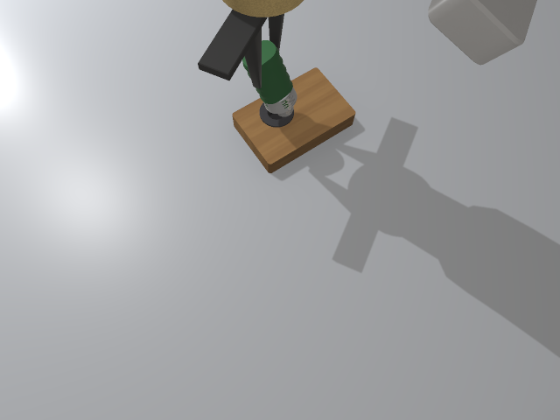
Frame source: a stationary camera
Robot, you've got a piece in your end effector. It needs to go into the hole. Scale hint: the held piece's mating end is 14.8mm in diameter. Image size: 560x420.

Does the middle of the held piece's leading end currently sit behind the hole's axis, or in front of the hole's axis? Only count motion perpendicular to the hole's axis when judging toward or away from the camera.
In front
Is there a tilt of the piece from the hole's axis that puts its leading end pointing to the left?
No
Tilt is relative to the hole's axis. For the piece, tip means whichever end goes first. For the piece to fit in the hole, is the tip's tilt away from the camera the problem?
No
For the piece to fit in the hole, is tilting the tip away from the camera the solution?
Yes
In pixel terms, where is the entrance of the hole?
[276, 111]
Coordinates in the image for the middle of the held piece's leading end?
[285, 110]
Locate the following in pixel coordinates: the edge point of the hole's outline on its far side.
[276, 104]
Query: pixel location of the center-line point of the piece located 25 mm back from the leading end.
[276, 91]
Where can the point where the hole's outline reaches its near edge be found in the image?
[276, 119]
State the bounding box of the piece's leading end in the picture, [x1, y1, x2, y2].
[277, 103, 293, 116]
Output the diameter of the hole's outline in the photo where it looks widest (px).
18
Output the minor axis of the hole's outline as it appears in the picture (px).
15
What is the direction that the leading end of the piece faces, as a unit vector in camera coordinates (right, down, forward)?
[0.29, 0.40, 0.87]
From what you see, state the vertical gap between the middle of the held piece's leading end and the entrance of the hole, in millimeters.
10.4
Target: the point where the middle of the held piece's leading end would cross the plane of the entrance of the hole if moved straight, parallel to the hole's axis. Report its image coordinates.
[285, 116]
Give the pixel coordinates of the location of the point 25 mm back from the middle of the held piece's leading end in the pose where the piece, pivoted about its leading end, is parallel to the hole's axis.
[286, 91]
